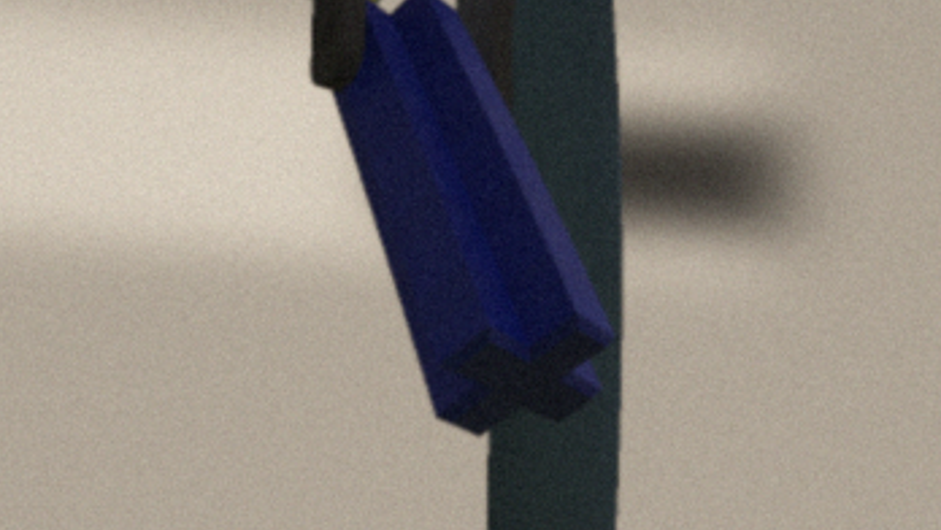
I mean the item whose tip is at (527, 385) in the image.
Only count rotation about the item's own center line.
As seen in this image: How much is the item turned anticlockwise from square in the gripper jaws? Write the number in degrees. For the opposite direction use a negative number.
-16

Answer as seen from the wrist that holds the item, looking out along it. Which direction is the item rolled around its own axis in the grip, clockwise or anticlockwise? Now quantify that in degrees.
anticlockwise, 16°
